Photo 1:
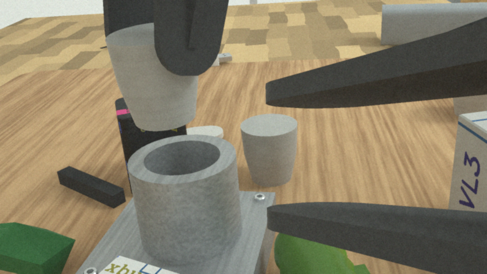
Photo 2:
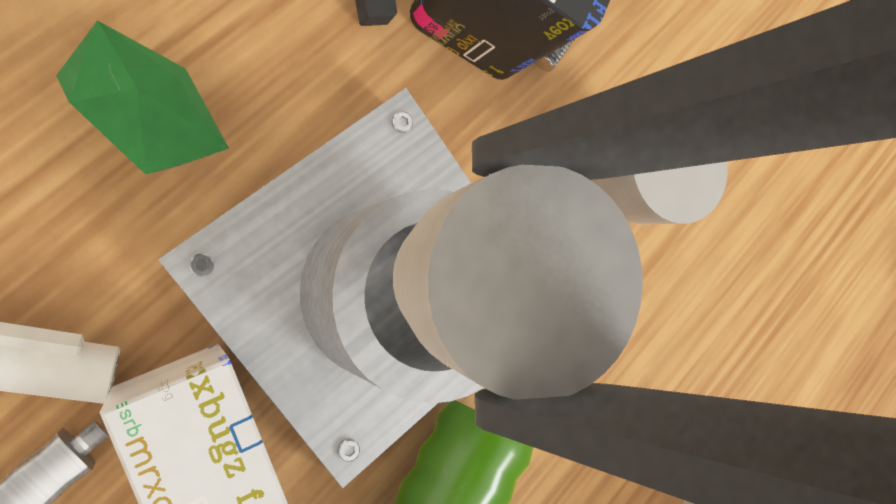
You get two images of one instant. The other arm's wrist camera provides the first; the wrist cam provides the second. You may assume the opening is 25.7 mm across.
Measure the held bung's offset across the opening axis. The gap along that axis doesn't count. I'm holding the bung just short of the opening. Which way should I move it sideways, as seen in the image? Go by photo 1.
Right.
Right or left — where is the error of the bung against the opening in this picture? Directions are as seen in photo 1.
Left
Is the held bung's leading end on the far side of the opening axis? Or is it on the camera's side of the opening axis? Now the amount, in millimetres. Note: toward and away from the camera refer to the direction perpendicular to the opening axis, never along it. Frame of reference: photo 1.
Far side, 1 mm
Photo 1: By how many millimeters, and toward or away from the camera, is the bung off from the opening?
1 mm away from the camera.
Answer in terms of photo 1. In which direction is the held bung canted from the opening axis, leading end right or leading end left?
Right
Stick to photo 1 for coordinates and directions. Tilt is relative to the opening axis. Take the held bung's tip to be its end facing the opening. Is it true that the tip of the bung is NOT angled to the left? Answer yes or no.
yes
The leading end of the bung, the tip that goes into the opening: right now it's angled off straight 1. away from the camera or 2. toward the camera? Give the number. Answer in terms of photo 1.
1
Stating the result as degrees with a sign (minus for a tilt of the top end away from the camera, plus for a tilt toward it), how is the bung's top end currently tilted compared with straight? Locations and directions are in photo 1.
+1.8°
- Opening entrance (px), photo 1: x=182, y=156
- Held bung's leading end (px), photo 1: x=165, y=117
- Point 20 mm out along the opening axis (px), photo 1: x=174, y=100
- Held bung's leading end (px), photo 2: x=456, y=278
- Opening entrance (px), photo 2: x=437, y=295
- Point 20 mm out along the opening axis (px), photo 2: x=487, y=298
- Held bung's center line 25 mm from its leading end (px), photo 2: x=529, y=281
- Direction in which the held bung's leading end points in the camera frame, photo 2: [-0.33, 0.02, 0.94]
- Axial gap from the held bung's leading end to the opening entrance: 14 mm
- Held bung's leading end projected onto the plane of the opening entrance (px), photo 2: x=424, y=278
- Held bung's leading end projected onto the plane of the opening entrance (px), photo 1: x=171, y=156
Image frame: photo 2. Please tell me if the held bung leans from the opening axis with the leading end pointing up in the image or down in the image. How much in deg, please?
Up, 0.9 degrees
